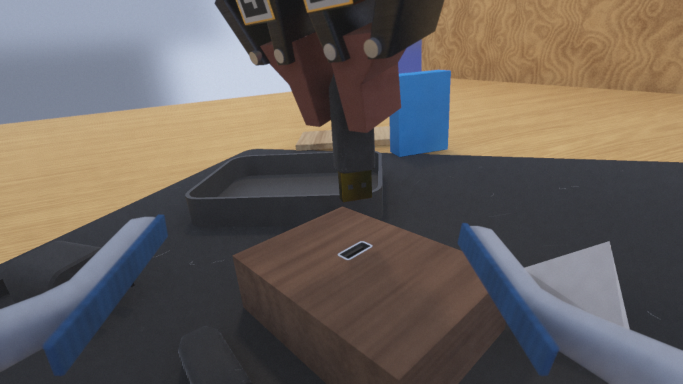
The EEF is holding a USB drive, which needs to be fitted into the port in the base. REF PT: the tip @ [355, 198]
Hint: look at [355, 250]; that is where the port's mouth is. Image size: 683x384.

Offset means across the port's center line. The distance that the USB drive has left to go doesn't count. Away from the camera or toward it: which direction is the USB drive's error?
Away from the camera.

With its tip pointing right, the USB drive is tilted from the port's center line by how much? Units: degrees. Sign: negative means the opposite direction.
-1

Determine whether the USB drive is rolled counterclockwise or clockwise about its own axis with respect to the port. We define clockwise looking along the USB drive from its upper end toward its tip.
clockwise

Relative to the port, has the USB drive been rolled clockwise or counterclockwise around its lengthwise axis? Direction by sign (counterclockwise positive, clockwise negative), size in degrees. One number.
-26

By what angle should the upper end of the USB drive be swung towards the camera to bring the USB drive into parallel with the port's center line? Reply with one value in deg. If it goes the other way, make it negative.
+2

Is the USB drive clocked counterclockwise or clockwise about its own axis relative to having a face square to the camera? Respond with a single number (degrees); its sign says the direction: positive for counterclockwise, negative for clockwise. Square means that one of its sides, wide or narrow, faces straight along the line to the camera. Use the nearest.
+18

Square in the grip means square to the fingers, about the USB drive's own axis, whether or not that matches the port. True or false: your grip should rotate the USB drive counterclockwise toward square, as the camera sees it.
True

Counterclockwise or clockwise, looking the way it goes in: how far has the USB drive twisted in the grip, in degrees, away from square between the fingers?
clockwise, 29 degrees
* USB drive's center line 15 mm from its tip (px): [354, 160]
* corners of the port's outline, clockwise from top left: [339, 254], [361, 242], [370, 246], [348, 259]
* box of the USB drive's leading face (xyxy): [339, 194, 372, 202]
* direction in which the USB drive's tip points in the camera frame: [0.06, 0.94, 0.33]
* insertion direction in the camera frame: [0.07, 0.93, 0.37]
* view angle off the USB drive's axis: 70°
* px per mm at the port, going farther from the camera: 1.3
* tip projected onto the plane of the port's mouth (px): [358, 240]
